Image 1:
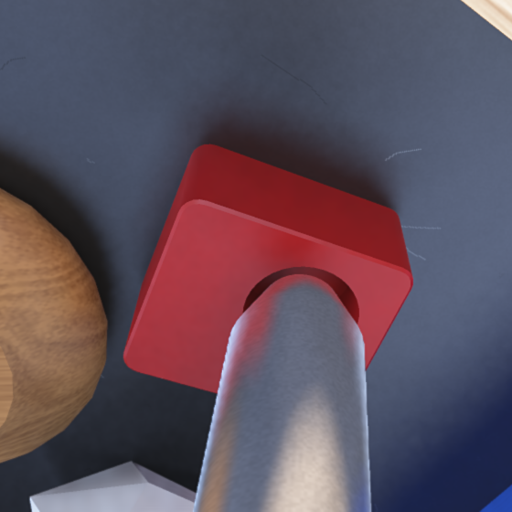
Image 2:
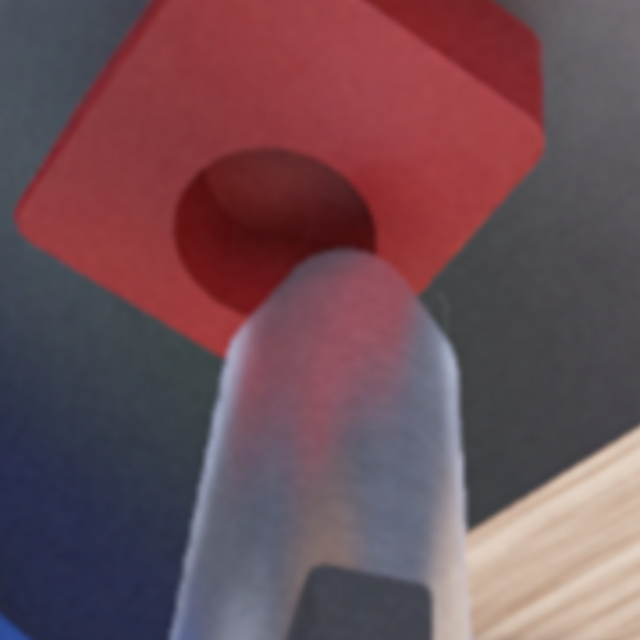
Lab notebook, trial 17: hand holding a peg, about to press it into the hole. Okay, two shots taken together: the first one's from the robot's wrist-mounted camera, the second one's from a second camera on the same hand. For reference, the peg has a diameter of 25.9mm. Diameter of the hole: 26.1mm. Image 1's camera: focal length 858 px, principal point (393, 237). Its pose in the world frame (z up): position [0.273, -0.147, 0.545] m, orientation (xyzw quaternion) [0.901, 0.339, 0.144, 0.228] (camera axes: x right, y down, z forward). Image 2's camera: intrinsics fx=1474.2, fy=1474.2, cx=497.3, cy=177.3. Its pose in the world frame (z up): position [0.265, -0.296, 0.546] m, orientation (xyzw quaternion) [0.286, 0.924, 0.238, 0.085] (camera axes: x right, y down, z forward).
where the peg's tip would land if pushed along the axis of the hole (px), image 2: (357, 255)
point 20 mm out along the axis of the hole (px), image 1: (302, 372)

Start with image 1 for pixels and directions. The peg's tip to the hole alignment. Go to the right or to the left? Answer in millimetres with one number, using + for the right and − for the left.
0.2
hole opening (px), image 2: (275, 238)
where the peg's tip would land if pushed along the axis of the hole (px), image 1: (299, 276)
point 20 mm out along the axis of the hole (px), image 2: (248, 329)
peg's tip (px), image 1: (300, 308)

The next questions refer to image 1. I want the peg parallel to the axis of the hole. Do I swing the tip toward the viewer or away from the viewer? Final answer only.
toward

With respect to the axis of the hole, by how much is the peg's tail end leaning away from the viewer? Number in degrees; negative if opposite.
-4

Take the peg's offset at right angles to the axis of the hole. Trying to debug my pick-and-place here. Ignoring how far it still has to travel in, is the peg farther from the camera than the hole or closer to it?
Closer

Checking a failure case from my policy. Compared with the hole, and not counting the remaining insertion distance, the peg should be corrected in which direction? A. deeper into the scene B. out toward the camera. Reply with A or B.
A

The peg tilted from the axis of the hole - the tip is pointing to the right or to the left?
right

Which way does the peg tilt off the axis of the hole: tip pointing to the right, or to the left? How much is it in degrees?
3° right
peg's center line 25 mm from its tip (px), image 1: (294, 381)
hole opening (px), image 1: (301, 315)
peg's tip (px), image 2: (346, 309)
